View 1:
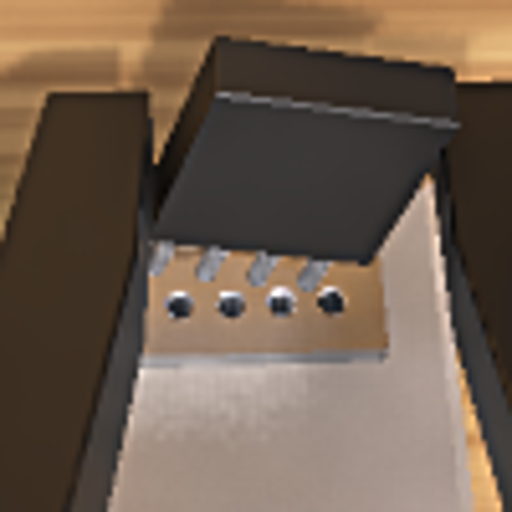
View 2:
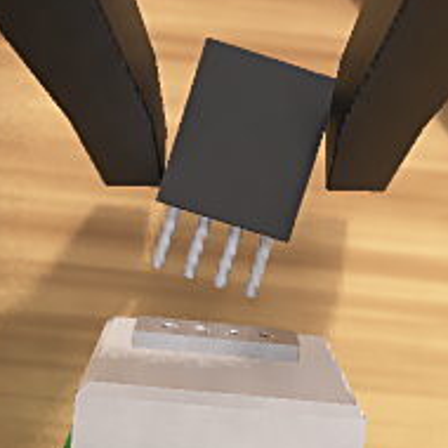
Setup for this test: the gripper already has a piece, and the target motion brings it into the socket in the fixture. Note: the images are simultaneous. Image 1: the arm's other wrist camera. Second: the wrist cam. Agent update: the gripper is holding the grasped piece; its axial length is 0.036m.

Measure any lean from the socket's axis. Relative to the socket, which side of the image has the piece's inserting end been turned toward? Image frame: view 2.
Left

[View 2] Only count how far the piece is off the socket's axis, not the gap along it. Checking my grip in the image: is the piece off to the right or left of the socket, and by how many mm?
Left, 3.0 mm

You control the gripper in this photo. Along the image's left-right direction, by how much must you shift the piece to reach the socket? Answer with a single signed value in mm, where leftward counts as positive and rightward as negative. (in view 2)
-3.0 mm
